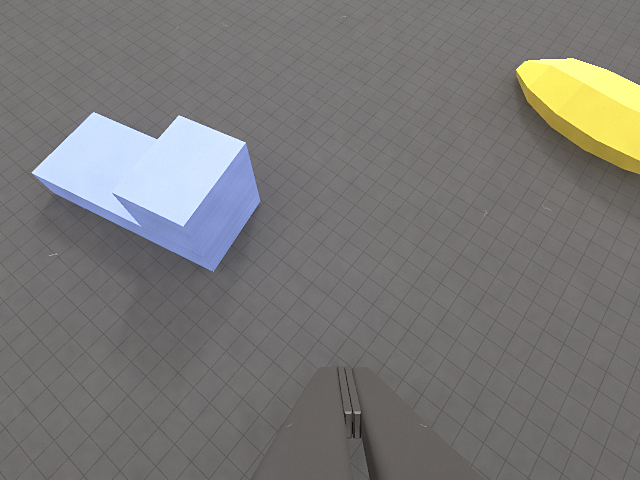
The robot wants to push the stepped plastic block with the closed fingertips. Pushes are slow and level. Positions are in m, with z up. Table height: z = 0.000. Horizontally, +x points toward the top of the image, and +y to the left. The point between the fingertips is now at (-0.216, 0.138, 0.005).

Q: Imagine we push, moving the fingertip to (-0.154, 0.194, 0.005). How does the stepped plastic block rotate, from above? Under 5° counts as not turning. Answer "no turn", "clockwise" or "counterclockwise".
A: no turn

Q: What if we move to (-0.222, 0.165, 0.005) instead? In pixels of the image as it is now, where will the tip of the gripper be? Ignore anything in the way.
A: (270, 393)
